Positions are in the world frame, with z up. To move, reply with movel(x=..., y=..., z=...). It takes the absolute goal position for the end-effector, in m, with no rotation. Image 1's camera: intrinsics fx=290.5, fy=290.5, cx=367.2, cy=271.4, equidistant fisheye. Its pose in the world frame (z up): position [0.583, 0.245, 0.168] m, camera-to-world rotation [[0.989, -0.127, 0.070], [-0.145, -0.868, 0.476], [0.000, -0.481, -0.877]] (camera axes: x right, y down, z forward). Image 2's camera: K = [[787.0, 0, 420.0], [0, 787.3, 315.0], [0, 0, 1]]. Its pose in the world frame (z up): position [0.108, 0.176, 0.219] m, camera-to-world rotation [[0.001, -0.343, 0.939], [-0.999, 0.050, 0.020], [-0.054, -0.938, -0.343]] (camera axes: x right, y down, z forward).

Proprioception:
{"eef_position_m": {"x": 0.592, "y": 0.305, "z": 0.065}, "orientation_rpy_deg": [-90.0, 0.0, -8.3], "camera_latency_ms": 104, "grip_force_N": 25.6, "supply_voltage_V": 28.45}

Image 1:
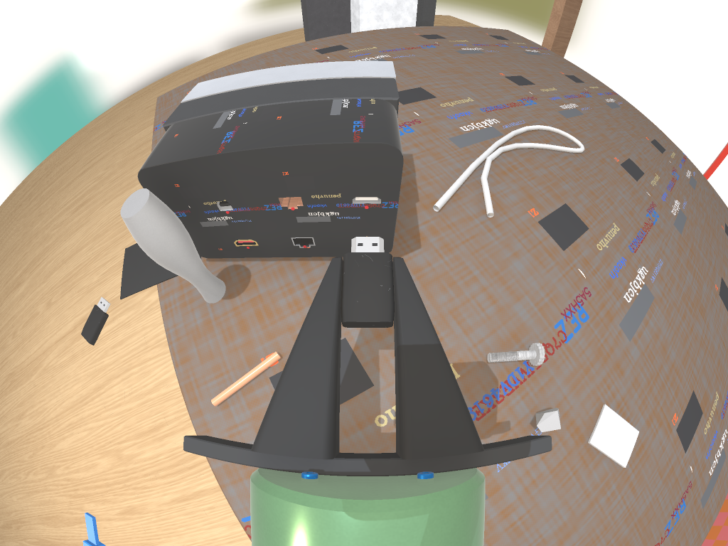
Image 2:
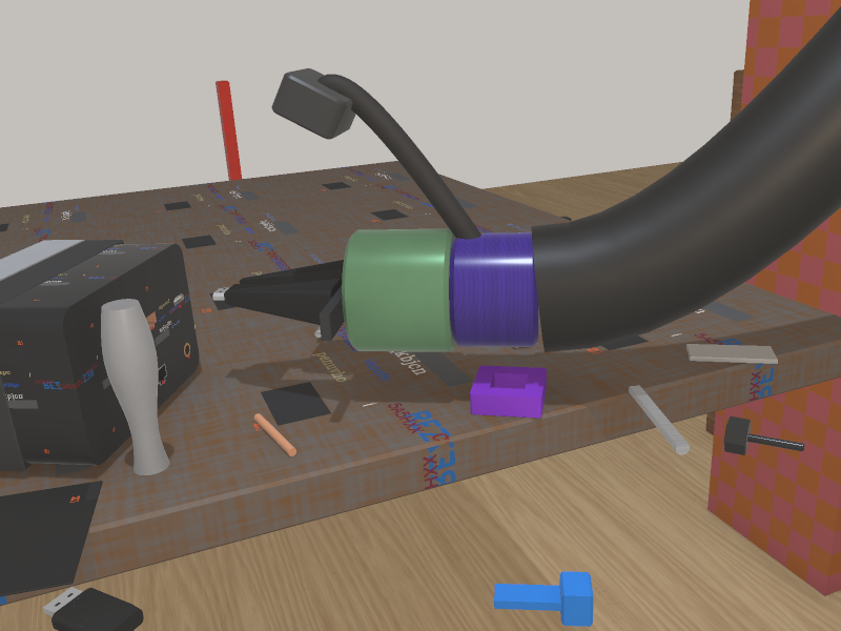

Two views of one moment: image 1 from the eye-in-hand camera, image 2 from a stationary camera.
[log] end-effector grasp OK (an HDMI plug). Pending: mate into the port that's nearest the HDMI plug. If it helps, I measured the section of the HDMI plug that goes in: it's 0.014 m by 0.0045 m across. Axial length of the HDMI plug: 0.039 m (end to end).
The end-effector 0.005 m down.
movel(x=0.592, y=0.305, z=0.060)

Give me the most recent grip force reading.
25.6 N
